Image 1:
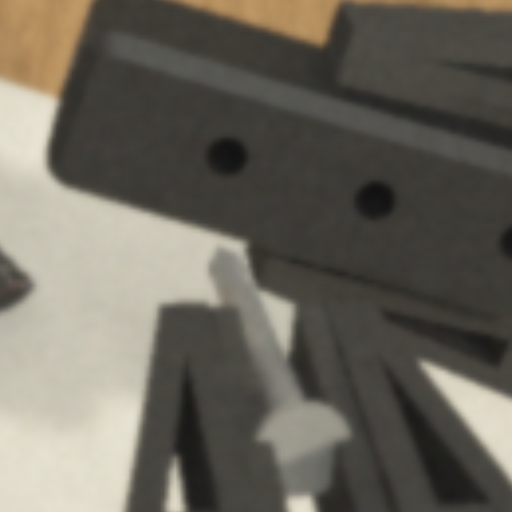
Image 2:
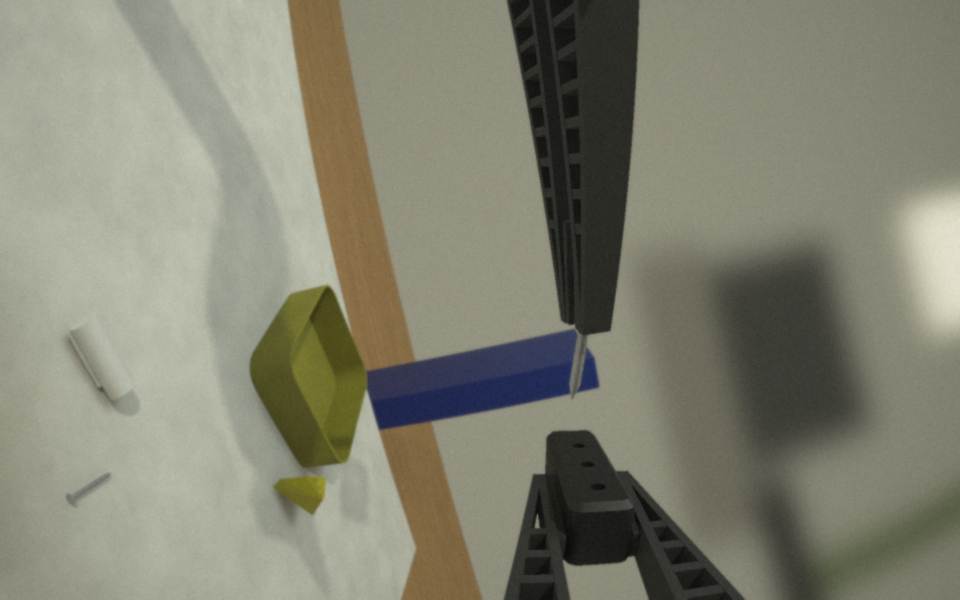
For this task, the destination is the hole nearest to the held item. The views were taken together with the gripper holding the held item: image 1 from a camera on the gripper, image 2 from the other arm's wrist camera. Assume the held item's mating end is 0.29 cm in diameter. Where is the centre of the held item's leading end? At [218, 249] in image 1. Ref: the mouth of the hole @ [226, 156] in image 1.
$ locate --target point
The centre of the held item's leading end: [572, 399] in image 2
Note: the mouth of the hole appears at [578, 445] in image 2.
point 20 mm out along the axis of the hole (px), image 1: [226, 251]
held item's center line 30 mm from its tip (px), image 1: [281, 401]
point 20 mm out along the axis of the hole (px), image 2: [581, 377]
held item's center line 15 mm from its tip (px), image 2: [580, 347]
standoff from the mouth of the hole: 14.0 mm
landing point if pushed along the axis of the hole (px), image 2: [569, 446]
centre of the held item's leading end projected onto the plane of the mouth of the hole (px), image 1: [219, 183]
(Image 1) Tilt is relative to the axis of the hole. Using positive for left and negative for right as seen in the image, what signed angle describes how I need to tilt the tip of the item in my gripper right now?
-8°
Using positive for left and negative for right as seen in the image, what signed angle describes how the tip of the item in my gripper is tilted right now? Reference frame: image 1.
8°
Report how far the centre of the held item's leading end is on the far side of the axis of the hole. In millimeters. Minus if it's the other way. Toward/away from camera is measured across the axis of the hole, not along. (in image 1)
2.5
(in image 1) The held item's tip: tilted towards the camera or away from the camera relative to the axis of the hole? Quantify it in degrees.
away, 4°
